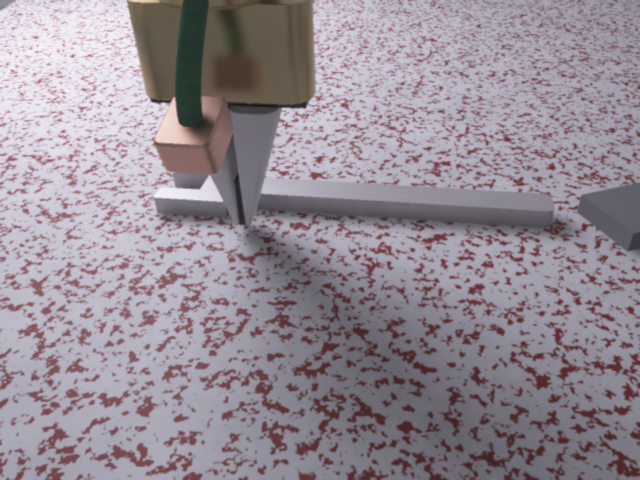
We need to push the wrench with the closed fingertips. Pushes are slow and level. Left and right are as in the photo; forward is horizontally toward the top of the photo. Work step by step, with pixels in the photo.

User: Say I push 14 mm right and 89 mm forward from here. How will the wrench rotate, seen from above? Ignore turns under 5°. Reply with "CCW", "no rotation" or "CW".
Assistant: Center of mass: [333, 197]
Path: [245, 219] to [272, 163]
Looking along the push, its line passes 61 mm left of the center of mass.
Pushing on the left turns it clockwise.
Answer: CW
